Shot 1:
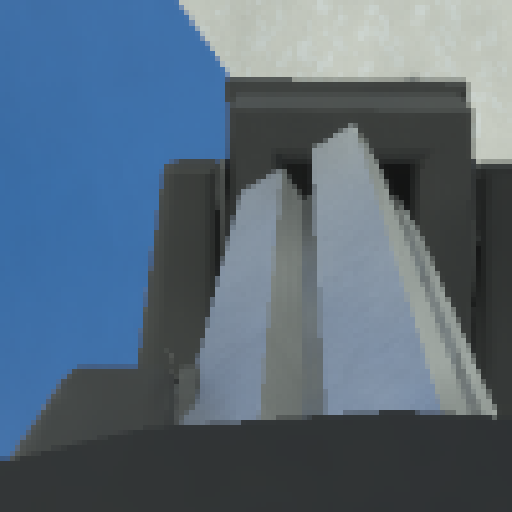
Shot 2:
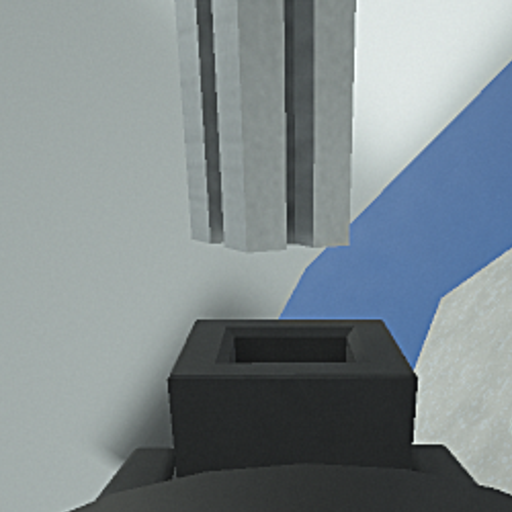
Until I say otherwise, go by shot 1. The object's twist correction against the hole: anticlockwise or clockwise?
The twist correction is clockwise.

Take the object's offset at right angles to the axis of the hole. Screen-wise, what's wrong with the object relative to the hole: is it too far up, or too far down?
It's too far up on the screen.

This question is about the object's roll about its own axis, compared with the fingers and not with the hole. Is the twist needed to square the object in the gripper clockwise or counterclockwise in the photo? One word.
clockwise

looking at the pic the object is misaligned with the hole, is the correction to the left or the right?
to the right

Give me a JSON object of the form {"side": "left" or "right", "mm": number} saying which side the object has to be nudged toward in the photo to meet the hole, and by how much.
{"side": "right", "mm": 3}

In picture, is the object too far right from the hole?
No
